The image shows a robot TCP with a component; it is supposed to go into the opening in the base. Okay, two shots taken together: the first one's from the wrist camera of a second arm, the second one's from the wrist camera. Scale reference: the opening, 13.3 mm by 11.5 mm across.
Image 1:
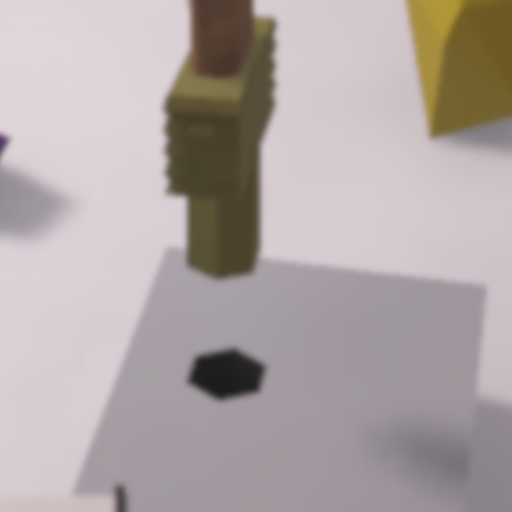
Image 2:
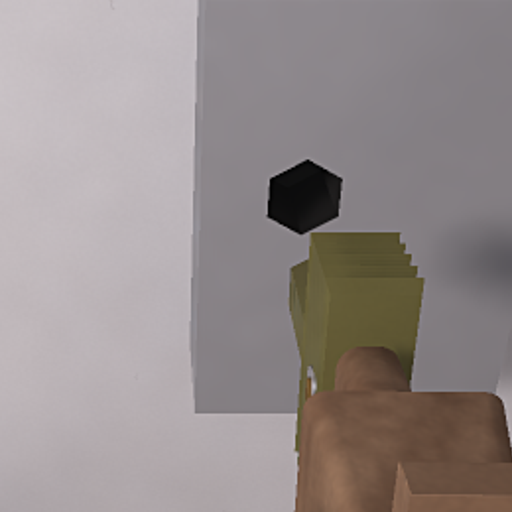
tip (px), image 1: (224, 261)
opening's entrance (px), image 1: (226, 373)
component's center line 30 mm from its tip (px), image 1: (222, 75)
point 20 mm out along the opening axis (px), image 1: (227, 270)
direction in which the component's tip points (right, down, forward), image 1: [0.04, 0.89, 0.46]
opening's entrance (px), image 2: (304, 198)
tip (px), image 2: (324, 284)
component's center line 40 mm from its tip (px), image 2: (374, 444)
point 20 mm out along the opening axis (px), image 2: (323, 257)
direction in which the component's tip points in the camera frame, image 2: [0.02, -0.47, 0.88]
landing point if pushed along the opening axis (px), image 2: (302, 212)
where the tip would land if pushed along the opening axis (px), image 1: (223, 384)
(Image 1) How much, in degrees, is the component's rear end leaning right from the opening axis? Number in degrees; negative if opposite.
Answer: -1
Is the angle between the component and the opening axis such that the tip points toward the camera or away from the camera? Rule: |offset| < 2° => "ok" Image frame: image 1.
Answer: toward
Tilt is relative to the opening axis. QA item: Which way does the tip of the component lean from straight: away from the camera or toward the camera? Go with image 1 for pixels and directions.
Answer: The tip leans 5° toward the camera.
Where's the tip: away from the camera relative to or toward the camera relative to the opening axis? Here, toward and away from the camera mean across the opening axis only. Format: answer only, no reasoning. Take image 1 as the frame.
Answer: toward
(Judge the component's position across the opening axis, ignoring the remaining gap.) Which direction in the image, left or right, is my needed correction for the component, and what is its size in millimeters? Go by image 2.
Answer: Right, 0.9 mm
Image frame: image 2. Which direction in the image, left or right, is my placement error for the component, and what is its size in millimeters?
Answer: Left, 0.9 mm
